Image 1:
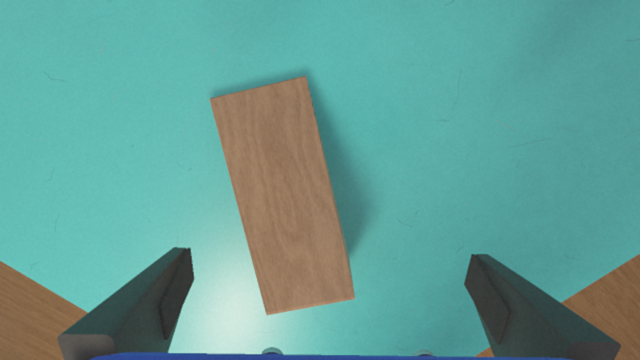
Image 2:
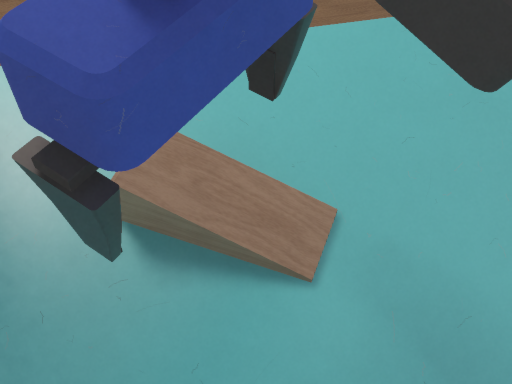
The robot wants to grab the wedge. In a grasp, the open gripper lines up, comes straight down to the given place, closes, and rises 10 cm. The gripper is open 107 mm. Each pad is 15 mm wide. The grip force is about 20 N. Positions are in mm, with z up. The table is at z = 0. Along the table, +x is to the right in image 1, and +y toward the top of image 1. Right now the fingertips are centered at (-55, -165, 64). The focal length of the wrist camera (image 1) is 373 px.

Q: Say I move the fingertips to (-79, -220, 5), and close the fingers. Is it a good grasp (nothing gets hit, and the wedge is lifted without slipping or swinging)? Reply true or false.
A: true
